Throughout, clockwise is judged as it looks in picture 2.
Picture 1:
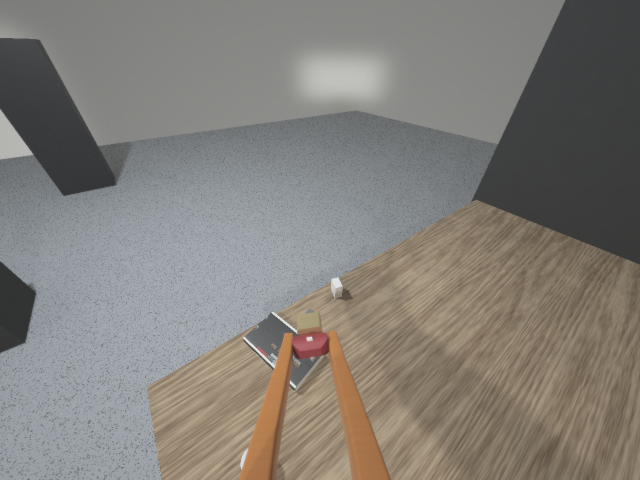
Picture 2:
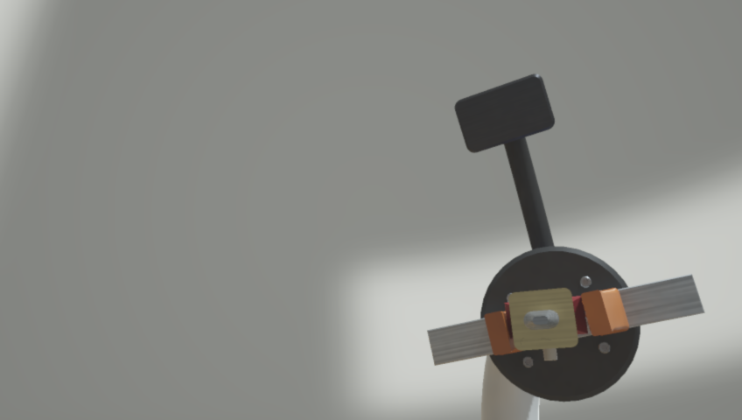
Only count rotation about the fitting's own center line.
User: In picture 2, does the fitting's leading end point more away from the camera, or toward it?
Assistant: Toward

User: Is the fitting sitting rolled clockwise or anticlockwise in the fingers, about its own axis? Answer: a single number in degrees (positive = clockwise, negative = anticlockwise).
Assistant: 7.2

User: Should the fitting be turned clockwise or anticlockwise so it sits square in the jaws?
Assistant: Anticlockwise
